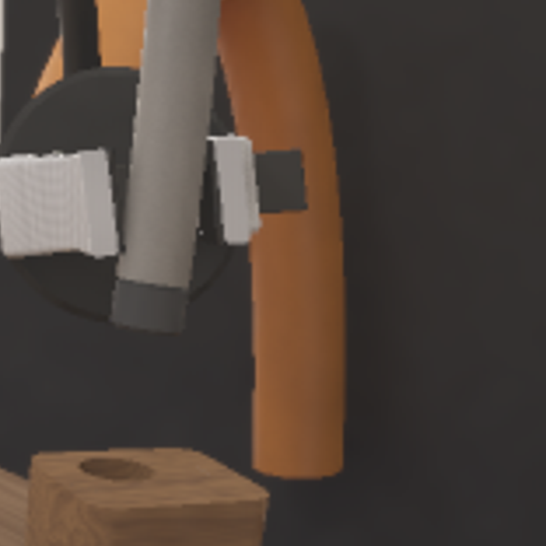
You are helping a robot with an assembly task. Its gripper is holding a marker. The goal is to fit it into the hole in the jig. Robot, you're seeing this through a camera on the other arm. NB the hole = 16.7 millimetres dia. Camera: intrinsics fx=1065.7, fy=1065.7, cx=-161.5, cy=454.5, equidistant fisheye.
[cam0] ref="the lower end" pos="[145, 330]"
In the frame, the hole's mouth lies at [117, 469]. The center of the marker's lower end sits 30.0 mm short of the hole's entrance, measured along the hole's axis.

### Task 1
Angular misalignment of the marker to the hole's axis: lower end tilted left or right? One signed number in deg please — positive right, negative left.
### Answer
-3

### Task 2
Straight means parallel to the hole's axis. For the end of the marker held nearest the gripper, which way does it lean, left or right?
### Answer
right

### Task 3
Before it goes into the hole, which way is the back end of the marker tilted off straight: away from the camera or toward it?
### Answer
The back end is tilted 3° away from the camera.

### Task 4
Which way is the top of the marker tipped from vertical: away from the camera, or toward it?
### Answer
away

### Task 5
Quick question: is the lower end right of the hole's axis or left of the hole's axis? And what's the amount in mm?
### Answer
Right, 3.2 mm

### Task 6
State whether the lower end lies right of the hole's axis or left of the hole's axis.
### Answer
Right

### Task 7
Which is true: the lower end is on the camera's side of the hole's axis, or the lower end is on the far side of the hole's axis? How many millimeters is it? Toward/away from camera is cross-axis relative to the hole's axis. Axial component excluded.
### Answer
Hard to tell from this view: probably between 4.0 mm to the camera's side and 7.0 mm to the far side. A closer look or another angle would help.
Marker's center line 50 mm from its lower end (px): [175, 94]
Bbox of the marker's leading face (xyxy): [114, 324, 176, 336]
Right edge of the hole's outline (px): [155, 473]
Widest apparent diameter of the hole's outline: 77 px
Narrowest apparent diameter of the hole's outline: 22 px
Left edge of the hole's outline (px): [78, 465]
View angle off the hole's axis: 73°
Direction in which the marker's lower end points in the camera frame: [-0.10, 0.96, 0.25]
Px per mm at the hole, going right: 4.6
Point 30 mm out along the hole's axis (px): [130, 331]
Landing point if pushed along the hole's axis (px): [132, 467]
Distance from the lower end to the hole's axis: 4.3 mm
